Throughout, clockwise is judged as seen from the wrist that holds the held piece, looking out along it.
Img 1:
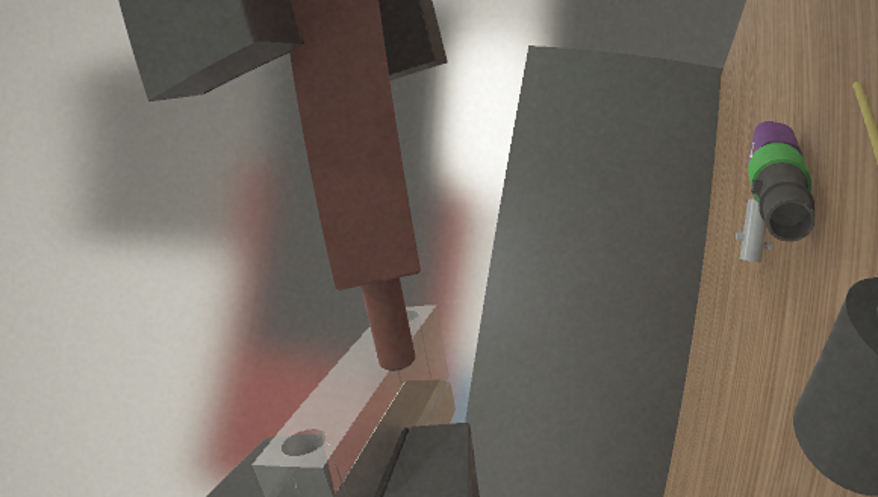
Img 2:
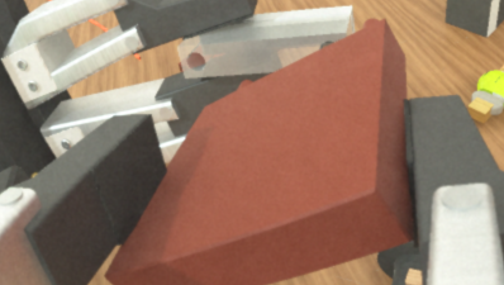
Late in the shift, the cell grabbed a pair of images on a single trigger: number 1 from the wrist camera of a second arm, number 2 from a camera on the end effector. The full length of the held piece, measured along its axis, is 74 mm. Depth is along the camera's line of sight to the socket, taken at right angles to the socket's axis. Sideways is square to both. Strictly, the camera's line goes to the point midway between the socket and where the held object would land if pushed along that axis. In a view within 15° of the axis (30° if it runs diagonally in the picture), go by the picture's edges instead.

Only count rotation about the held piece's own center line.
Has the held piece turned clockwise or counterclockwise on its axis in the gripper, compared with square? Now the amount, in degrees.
23° counterclockwise
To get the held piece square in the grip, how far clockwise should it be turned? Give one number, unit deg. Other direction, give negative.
+23
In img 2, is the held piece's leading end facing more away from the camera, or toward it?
away
